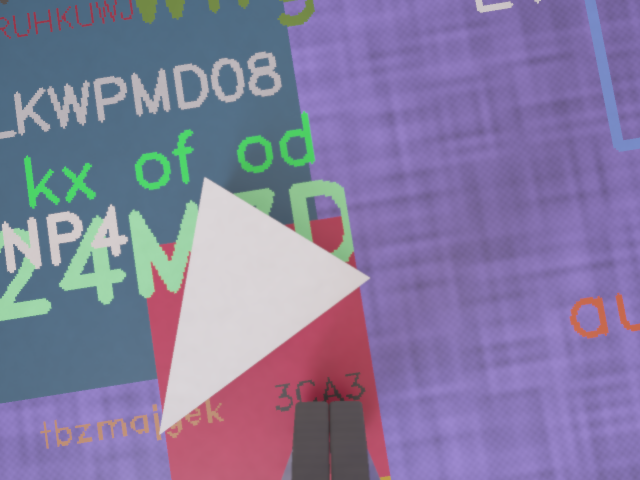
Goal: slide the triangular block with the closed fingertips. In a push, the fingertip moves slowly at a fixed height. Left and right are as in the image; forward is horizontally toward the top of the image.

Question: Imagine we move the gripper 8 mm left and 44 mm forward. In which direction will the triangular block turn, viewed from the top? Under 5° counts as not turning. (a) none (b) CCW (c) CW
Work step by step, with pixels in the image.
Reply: The push goes from (329, 422) to (301, 260).
In the image, it goes mostly up.
The center of mass is at (251, 292).
The push's line passes right of the center of mass.
Pushing up, right of the center of mass, turns it counterclockwise.
Answer: b
